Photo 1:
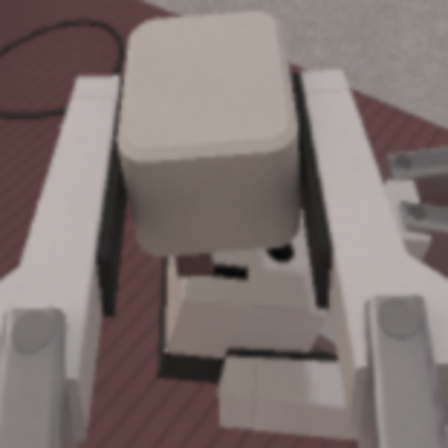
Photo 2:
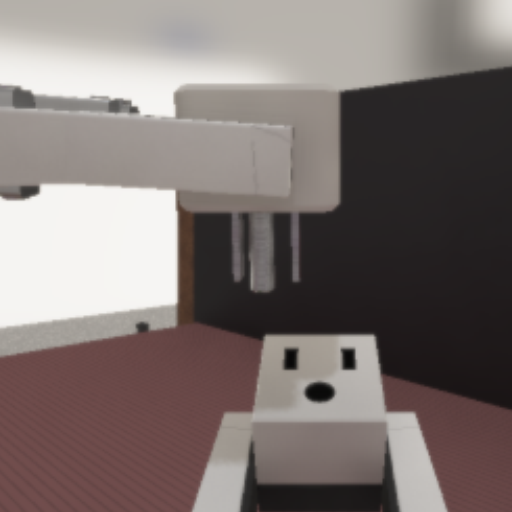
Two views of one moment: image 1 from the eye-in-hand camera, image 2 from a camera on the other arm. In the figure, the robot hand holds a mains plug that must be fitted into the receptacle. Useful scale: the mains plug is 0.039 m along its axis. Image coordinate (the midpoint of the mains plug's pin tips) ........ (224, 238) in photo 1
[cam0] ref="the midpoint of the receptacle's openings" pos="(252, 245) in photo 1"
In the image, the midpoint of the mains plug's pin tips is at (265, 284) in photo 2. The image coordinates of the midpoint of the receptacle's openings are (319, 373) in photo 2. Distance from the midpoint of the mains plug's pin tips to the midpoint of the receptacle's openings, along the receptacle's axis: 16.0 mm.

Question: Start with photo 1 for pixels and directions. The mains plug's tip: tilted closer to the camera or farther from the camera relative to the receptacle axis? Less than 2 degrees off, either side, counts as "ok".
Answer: farther

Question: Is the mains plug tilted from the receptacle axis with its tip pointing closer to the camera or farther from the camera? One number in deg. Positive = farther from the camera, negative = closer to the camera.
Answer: +6

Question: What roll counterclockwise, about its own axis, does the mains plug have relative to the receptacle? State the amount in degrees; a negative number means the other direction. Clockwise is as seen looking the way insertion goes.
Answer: 0

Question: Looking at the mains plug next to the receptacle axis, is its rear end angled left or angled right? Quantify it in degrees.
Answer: left, 16 degrees

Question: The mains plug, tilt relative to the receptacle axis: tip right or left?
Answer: right

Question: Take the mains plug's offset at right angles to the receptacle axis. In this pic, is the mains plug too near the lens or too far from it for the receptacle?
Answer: Too near
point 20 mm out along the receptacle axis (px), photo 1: (277, 178)
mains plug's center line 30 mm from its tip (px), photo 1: (210, 116)
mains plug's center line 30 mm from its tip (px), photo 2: (262, 139)
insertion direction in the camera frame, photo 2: [0.00, 0.87, 0.50]
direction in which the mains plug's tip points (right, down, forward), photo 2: [0.00, 0.98, 0.21]
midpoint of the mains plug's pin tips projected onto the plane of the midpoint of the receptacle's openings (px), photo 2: (269, 345)
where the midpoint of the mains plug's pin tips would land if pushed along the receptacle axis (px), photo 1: (205, 293)
